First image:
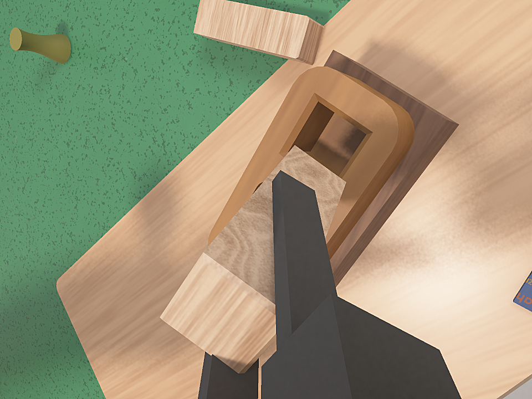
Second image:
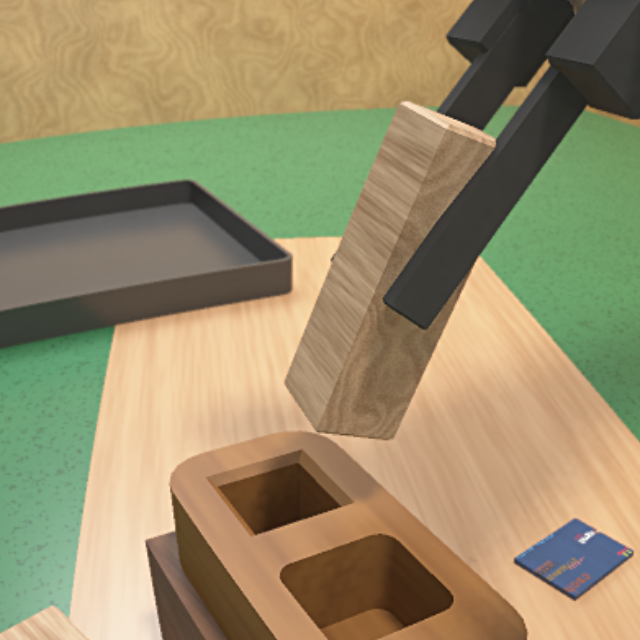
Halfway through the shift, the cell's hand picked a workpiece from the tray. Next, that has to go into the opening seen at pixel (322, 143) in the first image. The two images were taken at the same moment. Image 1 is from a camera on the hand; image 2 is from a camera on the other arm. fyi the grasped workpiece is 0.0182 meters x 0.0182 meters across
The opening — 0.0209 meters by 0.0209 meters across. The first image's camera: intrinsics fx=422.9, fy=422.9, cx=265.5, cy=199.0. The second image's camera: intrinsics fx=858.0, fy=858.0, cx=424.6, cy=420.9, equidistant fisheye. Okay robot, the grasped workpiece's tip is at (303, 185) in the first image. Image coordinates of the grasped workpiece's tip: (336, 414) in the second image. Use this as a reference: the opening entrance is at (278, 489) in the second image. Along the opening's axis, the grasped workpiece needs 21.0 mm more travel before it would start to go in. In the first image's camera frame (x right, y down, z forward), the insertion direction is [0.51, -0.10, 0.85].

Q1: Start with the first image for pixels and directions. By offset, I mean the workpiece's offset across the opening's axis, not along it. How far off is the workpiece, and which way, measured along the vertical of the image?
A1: 12.9 mm toward the bottom

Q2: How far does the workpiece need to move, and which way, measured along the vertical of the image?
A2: 12.9 mm toward the top

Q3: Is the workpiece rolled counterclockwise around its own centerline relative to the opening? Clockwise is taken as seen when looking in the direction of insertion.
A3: no

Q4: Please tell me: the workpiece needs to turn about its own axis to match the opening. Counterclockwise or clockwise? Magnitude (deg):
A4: 5 degrees counterclockwise

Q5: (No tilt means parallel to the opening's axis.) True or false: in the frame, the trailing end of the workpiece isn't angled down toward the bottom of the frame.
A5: False

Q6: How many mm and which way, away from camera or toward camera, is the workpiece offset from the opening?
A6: 2.0 mm toward the camera.

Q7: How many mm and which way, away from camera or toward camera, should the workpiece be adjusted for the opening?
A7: 2.0 mm away from the camera.

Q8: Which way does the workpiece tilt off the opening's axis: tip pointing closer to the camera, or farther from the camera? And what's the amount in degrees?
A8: 12 degrees farther
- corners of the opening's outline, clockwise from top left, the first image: (315, 100), (364, 134), (330, 186), (285, 151)
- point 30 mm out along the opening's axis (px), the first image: (280, 142)
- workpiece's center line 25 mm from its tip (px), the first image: (281, 221)
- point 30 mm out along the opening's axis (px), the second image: (274, 368)
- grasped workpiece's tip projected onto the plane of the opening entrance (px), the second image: (335, 497)
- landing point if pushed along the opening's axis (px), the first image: (330, 180)

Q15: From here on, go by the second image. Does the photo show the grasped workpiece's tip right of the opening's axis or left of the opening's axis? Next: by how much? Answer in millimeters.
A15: 12.6 mm right

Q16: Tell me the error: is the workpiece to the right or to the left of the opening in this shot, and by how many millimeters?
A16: To the right, 12.6 millimeters
